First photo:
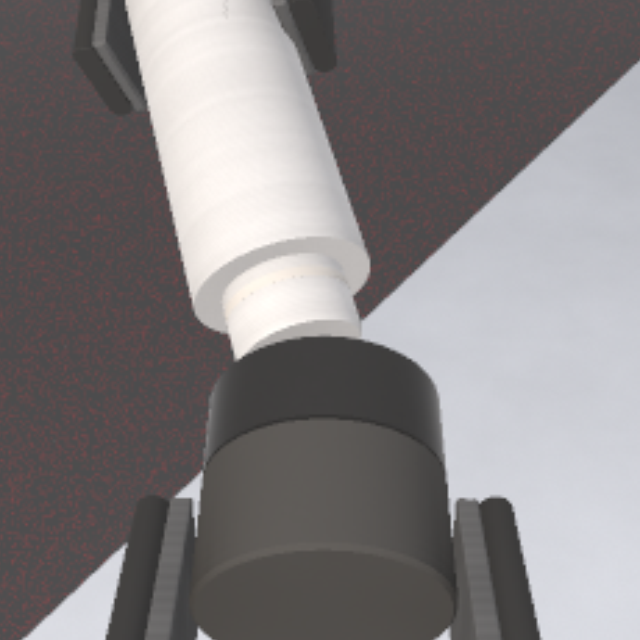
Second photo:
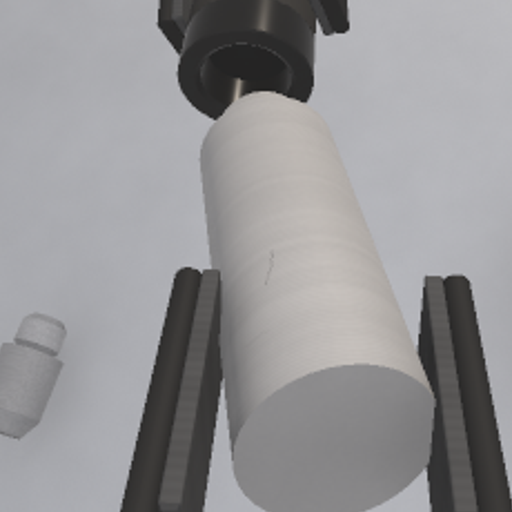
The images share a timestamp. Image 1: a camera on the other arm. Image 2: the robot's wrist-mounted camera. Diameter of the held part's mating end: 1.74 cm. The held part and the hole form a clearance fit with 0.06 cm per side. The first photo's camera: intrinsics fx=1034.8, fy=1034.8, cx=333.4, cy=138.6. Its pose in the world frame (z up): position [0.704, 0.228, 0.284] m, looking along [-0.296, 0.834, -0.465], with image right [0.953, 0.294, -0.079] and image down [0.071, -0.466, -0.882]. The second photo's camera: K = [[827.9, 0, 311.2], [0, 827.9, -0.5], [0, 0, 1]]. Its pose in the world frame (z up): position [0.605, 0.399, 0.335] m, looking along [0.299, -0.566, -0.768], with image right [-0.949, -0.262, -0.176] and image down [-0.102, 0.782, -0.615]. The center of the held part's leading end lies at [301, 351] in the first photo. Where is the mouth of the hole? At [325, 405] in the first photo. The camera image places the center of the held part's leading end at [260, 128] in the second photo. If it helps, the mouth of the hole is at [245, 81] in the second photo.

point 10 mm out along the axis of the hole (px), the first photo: [325, 340]
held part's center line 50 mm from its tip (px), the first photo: [222, 75]
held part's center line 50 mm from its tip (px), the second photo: [305, 310]
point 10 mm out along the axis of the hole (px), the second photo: [240, 116]
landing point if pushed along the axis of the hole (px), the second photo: [264, 90]
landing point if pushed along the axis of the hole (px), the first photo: [299, 421]

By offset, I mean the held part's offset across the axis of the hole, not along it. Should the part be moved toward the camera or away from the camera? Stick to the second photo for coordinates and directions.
toward the camera

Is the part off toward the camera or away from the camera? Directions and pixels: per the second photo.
away from the camera

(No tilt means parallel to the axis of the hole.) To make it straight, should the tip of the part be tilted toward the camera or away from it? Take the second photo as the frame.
The tip should be tilted 17° toward the camera.

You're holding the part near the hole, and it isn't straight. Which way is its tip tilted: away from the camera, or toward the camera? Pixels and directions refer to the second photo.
away

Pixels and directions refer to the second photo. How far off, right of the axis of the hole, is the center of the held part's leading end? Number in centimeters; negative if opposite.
0.4

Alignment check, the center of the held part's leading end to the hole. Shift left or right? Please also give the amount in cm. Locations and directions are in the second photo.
left, 0.4 cm

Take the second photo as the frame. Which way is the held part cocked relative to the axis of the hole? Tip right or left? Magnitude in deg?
left, 10°

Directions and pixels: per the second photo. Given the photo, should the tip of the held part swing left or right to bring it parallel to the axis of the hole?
right
